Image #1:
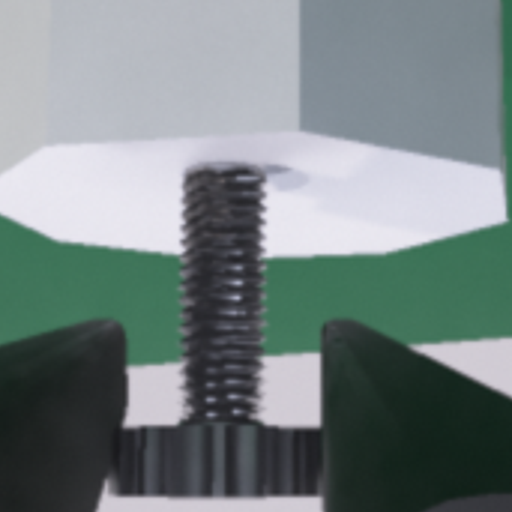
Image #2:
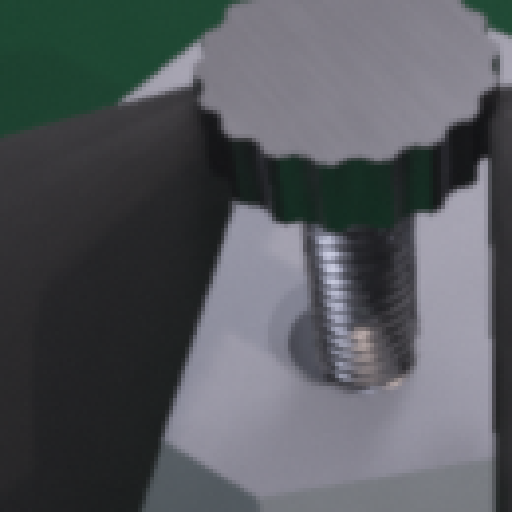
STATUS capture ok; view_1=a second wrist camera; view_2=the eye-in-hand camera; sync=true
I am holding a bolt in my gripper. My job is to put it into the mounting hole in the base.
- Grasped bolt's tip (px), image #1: (224, 172)
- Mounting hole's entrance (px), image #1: (250, 179)
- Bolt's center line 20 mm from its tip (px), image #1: (222, 349)
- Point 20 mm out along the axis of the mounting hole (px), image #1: (248, 351)
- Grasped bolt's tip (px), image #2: (367, 355)
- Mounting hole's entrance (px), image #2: (341, 327)
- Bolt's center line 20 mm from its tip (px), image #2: (357, 202)
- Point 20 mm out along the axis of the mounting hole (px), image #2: (328, 174)
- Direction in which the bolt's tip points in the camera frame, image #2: [0.00, 0.78, 0.62]
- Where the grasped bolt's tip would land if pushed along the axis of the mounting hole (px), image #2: (367, 356)
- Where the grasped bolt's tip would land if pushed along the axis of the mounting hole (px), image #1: (224, 171)
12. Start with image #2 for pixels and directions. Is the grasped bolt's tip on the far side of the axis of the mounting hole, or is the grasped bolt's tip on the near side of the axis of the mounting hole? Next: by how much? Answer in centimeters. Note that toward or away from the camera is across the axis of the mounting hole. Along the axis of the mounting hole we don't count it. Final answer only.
0.4 cm to the near side
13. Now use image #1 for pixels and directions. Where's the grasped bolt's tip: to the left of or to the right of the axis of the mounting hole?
Left
